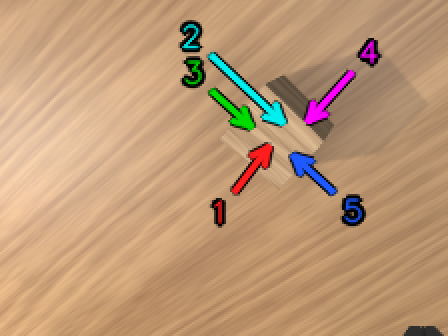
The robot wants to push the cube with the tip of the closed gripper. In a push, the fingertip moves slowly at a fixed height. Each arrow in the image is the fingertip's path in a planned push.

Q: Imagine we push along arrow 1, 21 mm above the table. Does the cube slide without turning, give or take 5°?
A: Yes.

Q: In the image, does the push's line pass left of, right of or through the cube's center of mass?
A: Through it

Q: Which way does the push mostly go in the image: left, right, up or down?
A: up
